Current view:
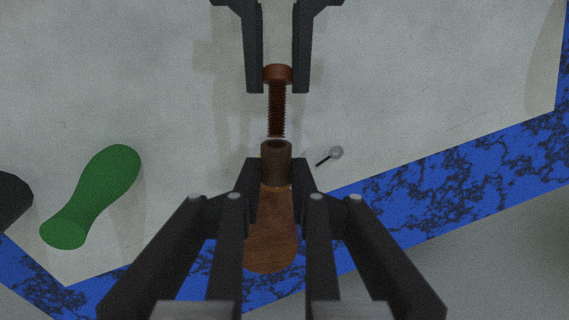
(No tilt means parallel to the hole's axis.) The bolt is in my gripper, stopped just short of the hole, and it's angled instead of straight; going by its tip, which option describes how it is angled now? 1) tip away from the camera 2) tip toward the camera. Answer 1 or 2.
2
